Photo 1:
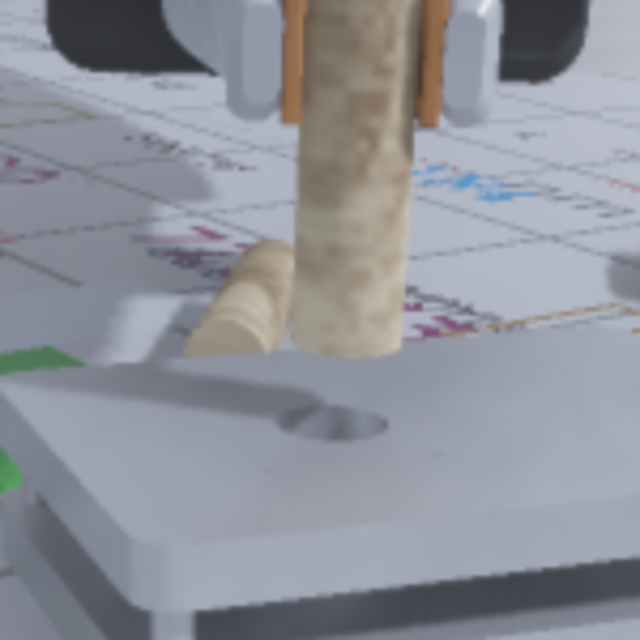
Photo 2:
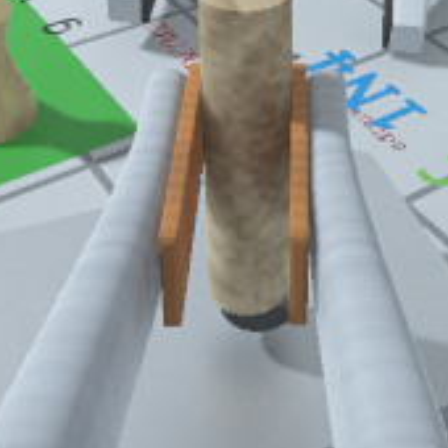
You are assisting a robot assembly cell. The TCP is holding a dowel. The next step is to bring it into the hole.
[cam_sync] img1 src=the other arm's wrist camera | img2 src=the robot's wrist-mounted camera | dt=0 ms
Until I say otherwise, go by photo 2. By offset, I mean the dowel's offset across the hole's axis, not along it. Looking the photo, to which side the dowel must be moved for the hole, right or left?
Right
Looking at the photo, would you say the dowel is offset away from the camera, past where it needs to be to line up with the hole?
No
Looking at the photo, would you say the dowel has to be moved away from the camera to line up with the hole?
Yes
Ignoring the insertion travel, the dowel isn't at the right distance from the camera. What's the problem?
It's too close to the camera.
